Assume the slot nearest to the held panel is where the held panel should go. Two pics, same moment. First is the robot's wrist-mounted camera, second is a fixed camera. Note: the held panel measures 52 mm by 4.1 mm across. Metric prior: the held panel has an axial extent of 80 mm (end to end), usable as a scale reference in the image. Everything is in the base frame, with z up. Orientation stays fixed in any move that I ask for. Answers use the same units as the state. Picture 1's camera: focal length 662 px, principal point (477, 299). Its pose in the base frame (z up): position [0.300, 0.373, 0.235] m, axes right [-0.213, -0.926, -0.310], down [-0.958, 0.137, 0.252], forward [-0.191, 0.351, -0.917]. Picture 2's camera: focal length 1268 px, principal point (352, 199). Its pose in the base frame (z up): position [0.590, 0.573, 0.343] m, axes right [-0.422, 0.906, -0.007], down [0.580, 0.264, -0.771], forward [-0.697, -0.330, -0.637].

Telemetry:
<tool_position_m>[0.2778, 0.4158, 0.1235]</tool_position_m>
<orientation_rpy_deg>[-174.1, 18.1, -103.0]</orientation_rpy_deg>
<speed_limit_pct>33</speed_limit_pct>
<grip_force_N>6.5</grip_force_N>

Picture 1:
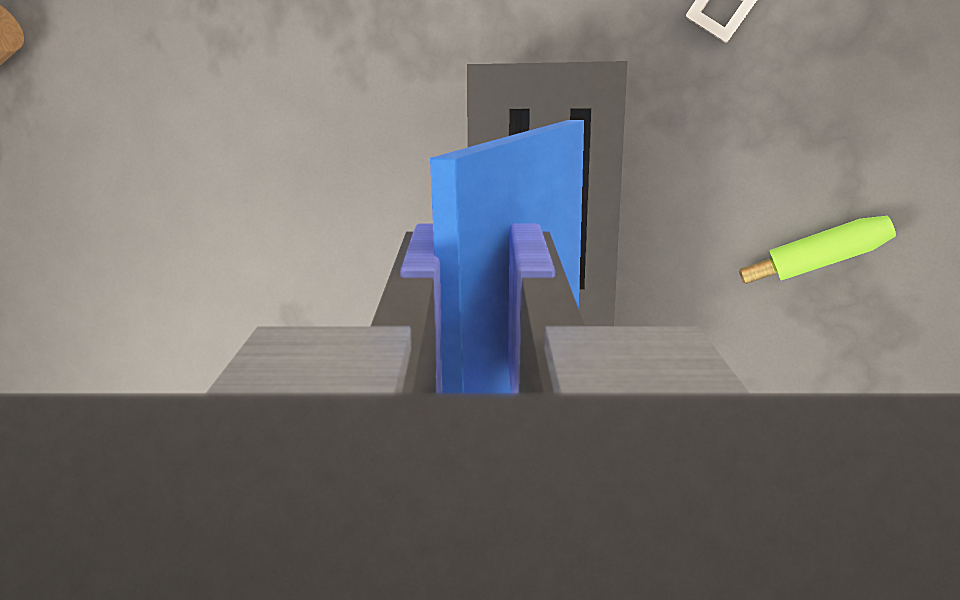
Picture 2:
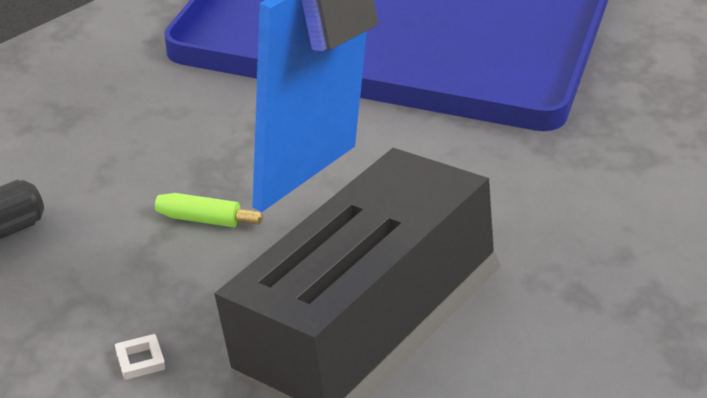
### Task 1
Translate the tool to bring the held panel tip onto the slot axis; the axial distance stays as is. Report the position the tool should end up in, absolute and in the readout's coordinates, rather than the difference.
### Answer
[0.2799, 0.4154, 0.1235]

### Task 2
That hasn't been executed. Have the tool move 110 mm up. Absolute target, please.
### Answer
[0.2778, 0.4158, 0.2335]
